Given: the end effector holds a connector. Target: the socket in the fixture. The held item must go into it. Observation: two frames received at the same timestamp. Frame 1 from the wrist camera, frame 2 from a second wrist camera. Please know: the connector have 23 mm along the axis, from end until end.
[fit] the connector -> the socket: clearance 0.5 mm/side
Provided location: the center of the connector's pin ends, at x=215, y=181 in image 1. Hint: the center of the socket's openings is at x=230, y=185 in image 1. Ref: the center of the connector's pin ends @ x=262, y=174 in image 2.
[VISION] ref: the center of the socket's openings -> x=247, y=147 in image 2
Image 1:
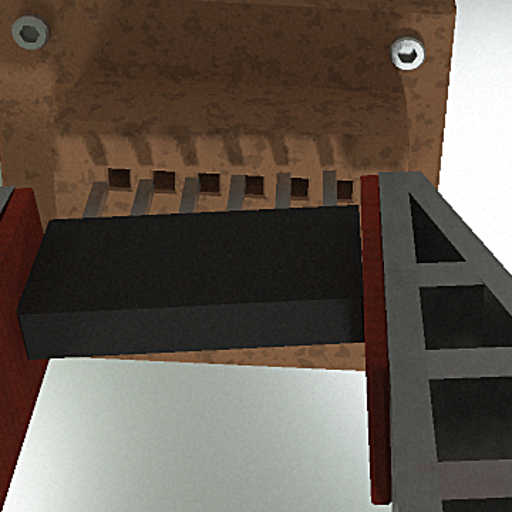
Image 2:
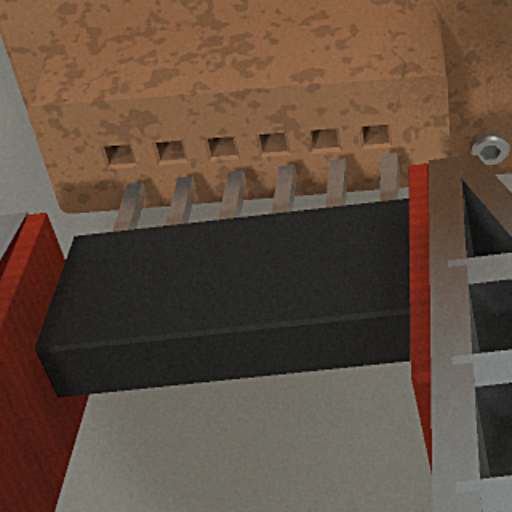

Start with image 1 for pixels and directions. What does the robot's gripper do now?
Swing the connector's tail end 4° left and 4° to the near side, pivoting on its leading end. Turn it 5° clockwise, as seen from its tail end. Move the connector 1.7 mm right and 1.4 mm to the far side. Then guide it straight in.
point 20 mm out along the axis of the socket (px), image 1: x=204, y=294
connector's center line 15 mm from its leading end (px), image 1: x=202, y=271
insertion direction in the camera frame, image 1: [0.00, -0.39, 0.92]
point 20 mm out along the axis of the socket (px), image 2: x=233, y=308
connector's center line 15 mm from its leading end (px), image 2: x=243, y=286
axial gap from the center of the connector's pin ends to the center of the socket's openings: 2.2 mm
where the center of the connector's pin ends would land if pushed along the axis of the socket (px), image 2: x=263, y=158
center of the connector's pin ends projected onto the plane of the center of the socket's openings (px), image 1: x=218, y=171
